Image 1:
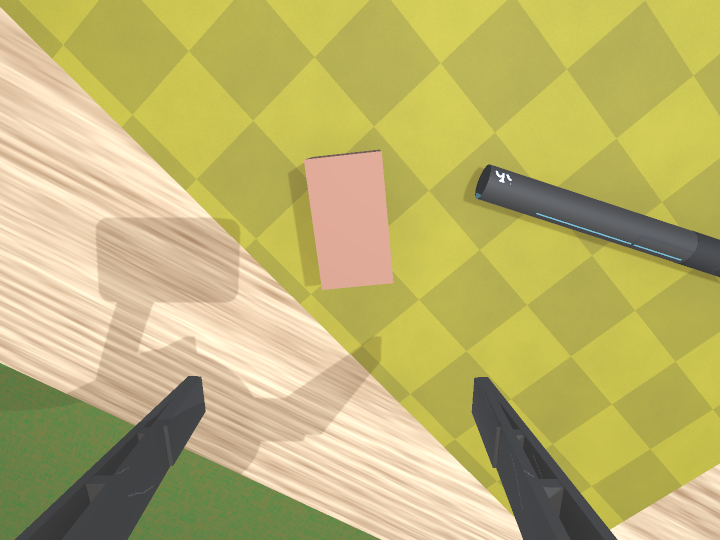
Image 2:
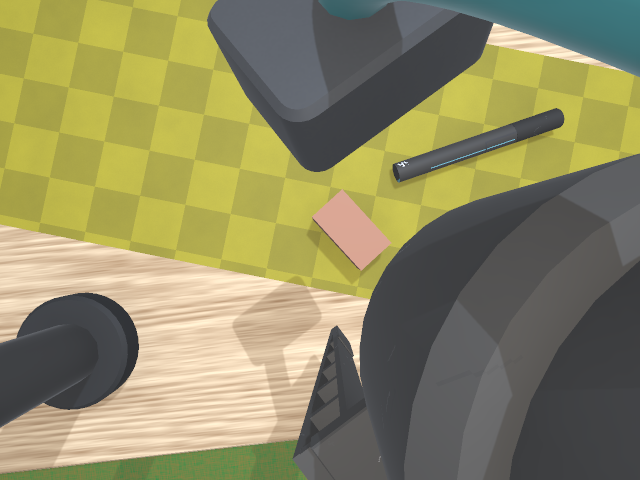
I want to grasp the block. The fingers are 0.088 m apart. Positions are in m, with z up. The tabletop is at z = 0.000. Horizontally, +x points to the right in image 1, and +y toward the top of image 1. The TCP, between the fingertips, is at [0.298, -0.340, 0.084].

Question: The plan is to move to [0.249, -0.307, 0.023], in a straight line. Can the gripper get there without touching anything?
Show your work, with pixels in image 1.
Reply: Path of the gripper's tip: [337, 394] to [235, 250]
Height above the table: 0.084 m to 0.023 m
After 0.076 m, a finger hits the block at [347, 247].
Answer: No

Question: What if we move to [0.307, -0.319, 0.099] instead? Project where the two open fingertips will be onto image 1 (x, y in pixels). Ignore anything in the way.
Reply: [207, 361] and [523, 361]

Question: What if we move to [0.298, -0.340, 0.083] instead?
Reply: [205, 391] and [471, 392]
